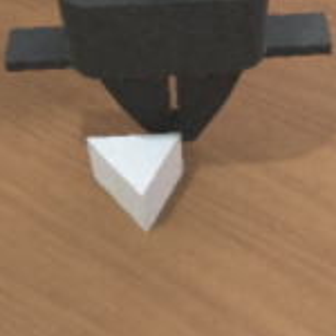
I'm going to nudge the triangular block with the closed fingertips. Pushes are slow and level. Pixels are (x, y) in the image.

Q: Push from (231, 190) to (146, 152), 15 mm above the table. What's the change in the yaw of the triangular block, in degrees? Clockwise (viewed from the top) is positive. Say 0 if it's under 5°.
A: -49
